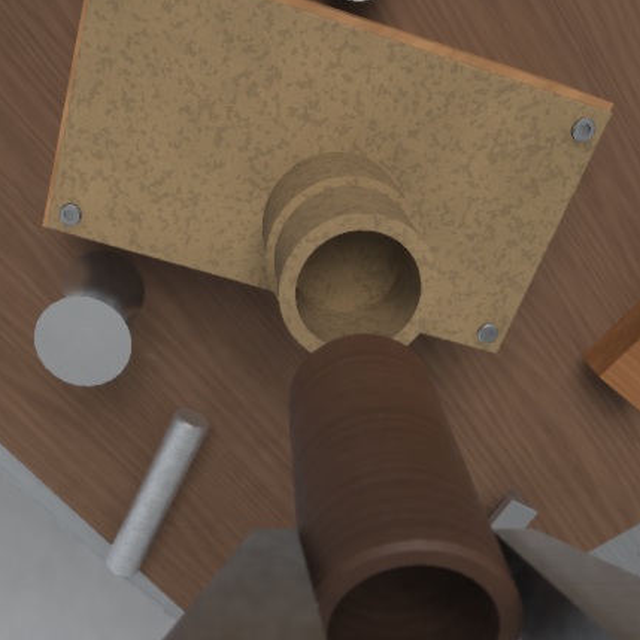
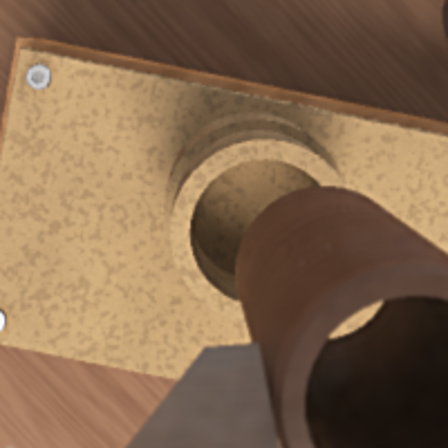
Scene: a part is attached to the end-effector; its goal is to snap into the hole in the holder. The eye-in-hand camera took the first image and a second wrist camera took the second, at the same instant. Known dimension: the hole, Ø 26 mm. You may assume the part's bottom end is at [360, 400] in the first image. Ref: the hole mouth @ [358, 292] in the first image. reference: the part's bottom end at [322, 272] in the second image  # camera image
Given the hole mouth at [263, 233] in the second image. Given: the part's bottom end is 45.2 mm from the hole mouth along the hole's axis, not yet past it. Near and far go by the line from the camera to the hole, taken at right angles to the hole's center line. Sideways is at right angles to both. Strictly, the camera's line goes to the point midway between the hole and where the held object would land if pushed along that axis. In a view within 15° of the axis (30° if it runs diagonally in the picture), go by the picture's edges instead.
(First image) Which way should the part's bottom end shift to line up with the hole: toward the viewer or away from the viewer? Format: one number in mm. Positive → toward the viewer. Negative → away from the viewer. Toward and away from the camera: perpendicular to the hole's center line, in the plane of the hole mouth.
0.1
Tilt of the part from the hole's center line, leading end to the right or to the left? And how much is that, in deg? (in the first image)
1.4° right
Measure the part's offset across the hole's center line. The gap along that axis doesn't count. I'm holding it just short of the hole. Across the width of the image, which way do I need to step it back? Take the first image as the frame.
To the right.
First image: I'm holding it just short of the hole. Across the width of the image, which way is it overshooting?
To the left.
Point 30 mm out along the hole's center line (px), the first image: [379, 350]
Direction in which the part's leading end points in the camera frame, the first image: [0.03, -0.49, 0.87]
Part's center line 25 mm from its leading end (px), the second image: [354, 318]
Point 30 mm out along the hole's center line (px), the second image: [276, 267]
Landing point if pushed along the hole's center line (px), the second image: [293, 219]
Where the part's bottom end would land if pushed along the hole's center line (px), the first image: [332, 301]
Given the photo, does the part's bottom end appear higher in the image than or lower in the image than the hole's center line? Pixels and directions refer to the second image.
Higher
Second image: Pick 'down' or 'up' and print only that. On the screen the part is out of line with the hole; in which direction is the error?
up
